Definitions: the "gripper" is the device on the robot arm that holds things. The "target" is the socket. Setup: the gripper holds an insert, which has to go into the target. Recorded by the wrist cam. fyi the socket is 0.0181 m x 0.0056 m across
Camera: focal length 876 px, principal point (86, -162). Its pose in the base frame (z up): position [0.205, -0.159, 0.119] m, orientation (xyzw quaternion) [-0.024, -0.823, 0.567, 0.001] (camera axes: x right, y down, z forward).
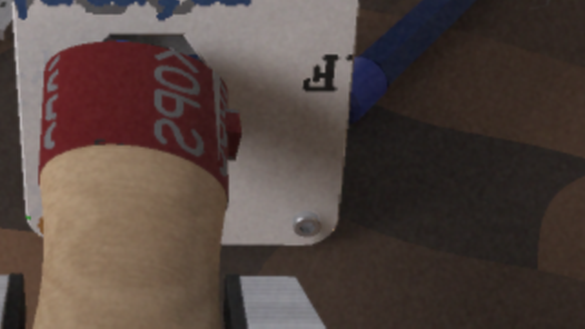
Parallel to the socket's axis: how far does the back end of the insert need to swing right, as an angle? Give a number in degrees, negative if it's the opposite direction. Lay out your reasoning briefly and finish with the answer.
Tip at (136, 56)
30 mm back along its center line: (132, 201)
If it were straight, that would be at (139, 203)
The difference has a component of 6.3 px left
At about 8.31 px/mm, that's 6.3 / 8.31 = 0.8 mm
Its back end leans asin(0.8 / 30) = 2° that way, so its tip points right
So: 2
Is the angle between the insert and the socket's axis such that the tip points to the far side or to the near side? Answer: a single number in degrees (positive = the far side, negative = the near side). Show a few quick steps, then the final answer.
If it were straight, the insert would be seen about 35° from end-on
It's seen about 35° from end-on
Its back end leans 35 - 35 = 0°
So: 0
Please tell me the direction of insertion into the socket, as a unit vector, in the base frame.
[-0.08, -1.00, 0.00]
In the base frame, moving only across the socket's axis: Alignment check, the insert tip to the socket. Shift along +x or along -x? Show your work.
Move right ≈ 1.7 mm, along [-1.00, 0.08, 0.02]
Move to the far side ≈ 1.0 mm, along [-0.02, 0.00, -1.00]
x: 1.7 × -1.0 + 1.0 × -0.02 = -1.7 mm
So: -x
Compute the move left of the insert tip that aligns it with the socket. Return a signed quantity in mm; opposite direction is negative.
-1.7
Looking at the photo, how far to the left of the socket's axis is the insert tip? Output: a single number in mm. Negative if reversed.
1.7
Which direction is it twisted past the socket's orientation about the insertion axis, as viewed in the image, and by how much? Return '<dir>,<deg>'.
clockwise,9
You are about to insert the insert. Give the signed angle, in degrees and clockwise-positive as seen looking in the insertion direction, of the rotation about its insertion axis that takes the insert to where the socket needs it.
-9°
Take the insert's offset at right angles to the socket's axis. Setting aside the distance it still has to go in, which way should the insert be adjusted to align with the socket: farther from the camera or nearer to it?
Farther
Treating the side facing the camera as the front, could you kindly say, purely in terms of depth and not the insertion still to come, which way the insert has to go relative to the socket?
Toward the back
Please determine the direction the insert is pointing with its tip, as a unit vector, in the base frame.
[-0.11, -0.99, -0.01]
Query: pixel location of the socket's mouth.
(147, 52)
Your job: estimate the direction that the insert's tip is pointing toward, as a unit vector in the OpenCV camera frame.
[0.07, -0.35, 0.93]
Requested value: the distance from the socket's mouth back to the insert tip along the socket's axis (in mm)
2.3
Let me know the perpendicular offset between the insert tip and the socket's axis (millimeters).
2.0
